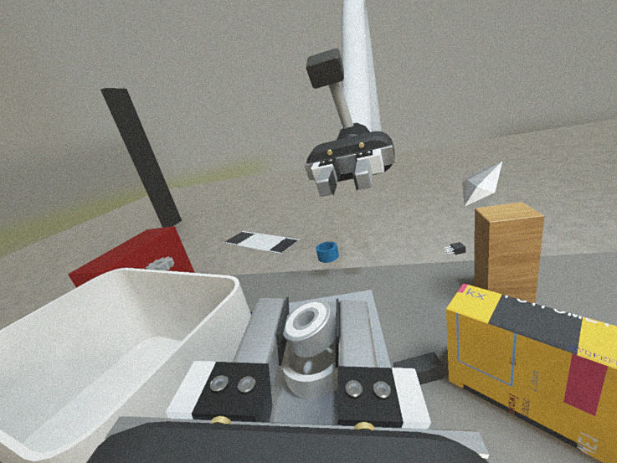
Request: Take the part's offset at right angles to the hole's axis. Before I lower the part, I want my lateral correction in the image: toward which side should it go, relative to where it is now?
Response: The left.
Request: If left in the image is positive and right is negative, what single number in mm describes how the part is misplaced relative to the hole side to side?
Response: -2.8 mm
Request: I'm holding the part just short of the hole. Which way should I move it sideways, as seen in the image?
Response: Left.
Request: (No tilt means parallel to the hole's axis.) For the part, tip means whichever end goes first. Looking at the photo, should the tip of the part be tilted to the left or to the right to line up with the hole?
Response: To the left.
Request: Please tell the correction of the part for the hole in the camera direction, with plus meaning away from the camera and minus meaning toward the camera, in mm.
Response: +2.8 mm
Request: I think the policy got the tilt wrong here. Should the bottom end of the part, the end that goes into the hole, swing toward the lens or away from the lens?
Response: away
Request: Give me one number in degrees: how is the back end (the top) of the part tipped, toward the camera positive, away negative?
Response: -3.3°
